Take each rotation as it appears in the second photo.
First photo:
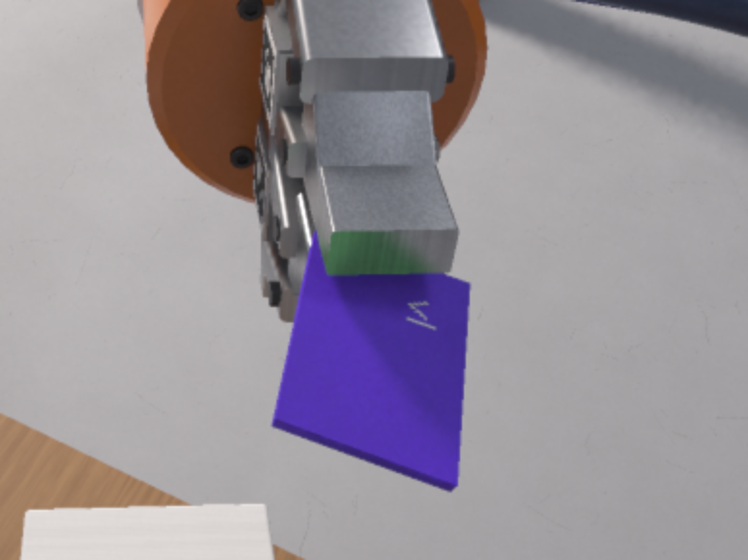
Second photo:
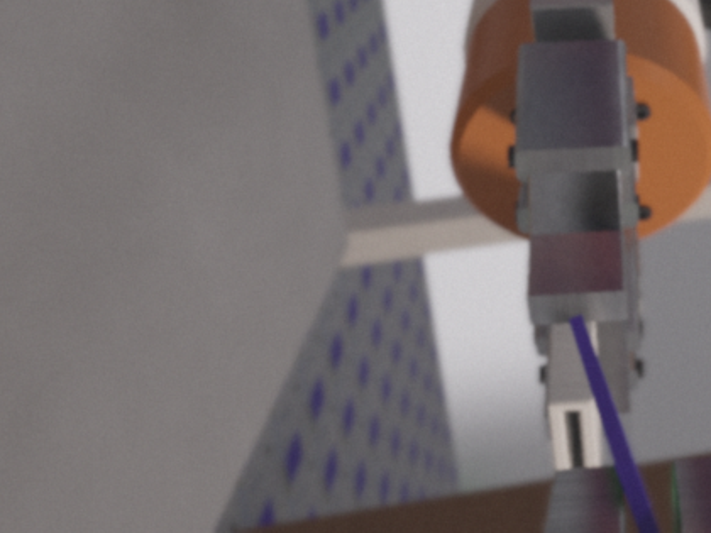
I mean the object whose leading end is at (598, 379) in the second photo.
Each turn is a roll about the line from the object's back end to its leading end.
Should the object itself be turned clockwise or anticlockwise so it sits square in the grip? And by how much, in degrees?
14.3° clockwise
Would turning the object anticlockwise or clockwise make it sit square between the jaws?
Clockwise
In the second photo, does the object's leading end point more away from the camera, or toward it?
Away
